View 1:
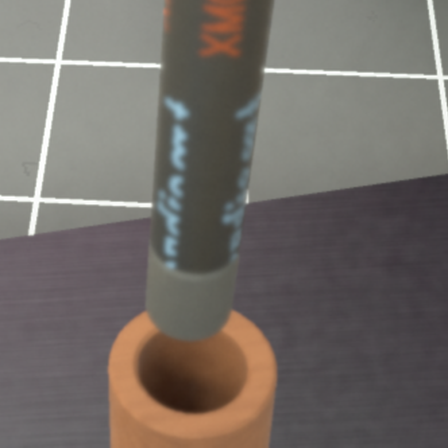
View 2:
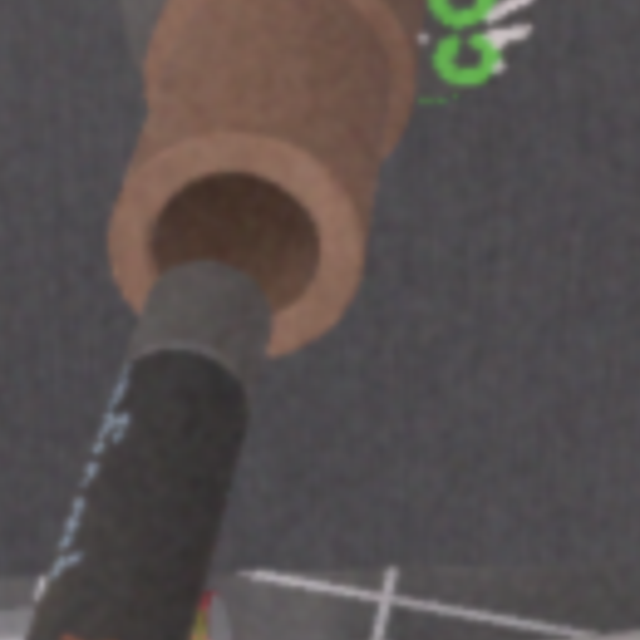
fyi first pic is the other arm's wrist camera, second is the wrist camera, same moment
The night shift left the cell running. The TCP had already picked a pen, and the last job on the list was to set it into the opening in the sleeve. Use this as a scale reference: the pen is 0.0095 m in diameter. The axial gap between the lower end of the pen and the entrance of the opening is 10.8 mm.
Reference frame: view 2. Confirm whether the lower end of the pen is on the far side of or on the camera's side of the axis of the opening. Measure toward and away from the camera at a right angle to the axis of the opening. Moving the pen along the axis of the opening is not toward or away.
Camera's side
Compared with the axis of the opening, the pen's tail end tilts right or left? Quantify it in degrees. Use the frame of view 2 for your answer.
Left, 1 deg
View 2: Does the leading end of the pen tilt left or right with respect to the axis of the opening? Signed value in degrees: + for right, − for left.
+1
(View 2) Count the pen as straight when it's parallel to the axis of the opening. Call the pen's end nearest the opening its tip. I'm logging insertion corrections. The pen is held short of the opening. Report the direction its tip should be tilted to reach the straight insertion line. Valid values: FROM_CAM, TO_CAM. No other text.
FROM_CAM
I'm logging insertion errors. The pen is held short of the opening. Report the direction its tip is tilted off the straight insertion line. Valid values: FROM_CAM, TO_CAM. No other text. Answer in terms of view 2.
TO_CAM
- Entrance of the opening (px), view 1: x=192, y=364
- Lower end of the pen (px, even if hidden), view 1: x=187, y=311
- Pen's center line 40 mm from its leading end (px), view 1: x=214, y=48
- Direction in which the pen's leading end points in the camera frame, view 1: [0.00, 0.69, 0.72]
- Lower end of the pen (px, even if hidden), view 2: x=210, y=311
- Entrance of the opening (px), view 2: x=234, y=252
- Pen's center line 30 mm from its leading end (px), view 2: x=133, y=559
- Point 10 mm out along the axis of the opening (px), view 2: x=217, y=316
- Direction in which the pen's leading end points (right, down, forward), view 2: [0.27, -0.58, 0.77]
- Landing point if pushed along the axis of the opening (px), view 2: x=228, y=242
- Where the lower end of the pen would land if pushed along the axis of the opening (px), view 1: x=185, y=368
